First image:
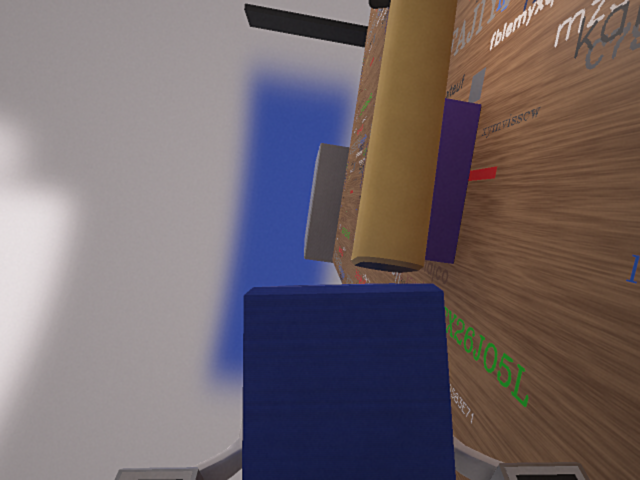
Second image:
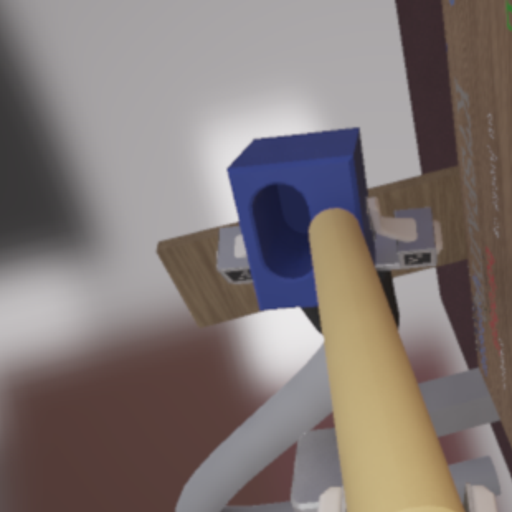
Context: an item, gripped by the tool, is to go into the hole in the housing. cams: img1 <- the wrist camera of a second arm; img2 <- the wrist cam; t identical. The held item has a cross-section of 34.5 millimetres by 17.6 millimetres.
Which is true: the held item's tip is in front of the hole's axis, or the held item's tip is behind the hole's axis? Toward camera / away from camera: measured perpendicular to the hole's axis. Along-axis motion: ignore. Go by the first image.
in front
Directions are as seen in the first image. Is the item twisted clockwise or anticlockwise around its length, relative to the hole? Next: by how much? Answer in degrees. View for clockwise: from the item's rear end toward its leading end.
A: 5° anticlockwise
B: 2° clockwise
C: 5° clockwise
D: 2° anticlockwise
D
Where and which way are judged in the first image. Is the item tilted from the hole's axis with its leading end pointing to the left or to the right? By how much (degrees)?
left, 10°
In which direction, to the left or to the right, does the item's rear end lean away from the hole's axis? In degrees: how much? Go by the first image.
right, 10°
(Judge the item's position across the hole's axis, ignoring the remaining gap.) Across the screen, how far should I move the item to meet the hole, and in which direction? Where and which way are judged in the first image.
19.1 mm to the left
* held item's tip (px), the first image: [382, 267]
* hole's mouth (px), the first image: [319, 285]
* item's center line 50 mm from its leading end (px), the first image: [405, 107]
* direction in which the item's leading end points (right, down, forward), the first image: [-0.16, 0.98, -0.12]
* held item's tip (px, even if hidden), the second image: [338, 253]
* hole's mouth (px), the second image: [284, 234]
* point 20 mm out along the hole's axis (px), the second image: [274, 258]
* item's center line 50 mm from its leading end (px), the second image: [356, 326]
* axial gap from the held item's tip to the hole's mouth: 4.6 mm
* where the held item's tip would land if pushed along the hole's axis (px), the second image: [339, 247]
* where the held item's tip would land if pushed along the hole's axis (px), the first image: [383, 283]
